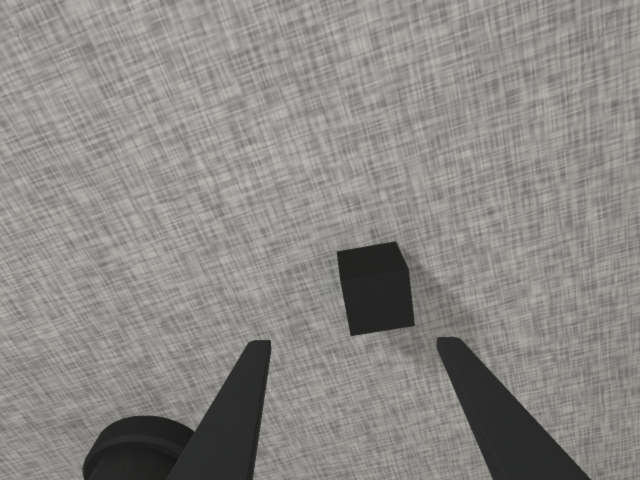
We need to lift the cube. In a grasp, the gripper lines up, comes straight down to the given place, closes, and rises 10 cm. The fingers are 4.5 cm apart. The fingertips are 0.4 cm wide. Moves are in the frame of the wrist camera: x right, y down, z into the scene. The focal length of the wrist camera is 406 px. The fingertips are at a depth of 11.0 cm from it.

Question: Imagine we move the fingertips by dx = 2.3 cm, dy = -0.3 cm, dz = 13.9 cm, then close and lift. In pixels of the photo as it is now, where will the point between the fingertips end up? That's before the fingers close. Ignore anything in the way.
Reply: (372, 280)

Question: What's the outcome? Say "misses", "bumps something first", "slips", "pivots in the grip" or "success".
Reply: success
